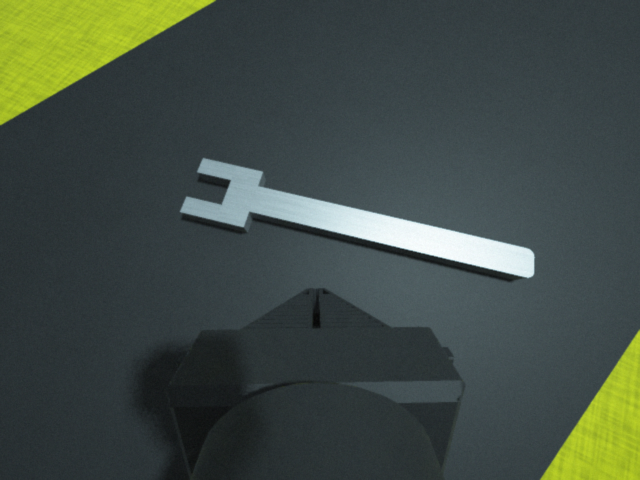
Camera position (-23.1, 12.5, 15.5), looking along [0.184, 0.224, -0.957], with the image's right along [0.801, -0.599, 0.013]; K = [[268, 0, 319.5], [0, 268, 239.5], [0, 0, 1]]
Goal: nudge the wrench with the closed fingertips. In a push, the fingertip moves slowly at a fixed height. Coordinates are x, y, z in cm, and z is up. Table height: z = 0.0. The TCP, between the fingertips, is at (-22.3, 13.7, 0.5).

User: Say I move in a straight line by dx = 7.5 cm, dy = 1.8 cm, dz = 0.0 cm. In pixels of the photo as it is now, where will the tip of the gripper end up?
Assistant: (396, 197)

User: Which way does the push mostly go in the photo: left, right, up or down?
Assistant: up

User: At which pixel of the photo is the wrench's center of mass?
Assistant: (340, 222)

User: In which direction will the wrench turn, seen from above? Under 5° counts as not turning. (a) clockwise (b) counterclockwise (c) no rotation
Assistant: b

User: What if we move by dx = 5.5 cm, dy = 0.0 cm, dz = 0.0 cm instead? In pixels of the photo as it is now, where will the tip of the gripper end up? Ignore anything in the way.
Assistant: (390, 237)

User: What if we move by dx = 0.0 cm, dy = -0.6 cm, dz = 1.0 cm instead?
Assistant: (322, 301)

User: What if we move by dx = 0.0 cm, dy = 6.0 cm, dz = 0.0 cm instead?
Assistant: (256, 213)

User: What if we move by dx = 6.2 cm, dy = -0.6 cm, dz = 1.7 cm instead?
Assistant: (417, 229)
